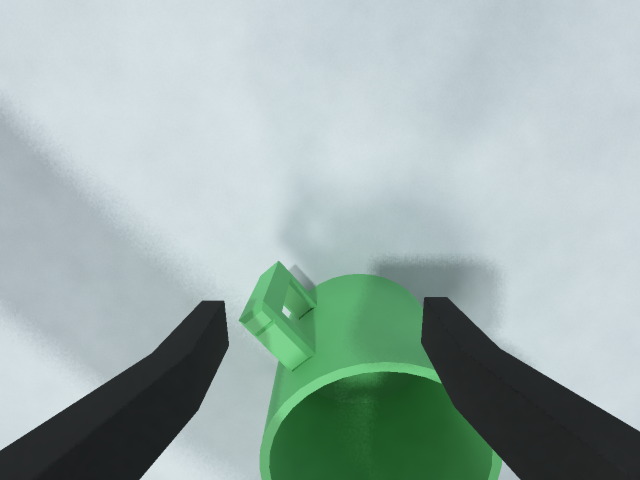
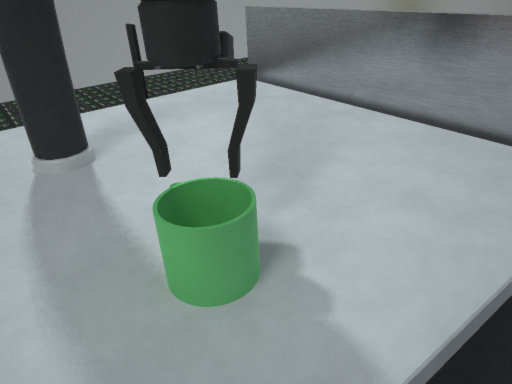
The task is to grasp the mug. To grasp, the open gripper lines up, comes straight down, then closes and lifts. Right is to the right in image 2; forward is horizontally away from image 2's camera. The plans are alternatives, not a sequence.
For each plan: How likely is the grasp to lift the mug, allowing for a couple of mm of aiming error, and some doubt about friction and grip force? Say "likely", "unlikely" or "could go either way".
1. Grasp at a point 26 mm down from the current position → could go either way
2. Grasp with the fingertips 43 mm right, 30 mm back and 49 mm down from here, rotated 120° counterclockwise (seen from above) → unlikely
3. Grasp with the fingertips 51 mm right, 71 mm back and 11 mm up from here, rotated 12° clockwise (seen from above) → unlikely
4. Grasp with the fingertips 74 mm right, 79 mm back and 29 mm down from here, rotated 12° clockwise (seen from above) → likely
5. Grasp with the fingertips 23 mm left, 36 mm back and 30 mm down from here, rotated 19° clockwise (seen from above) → likely
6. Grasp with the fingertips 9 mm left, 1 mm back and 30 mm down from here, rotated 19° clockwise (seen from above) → unlikely
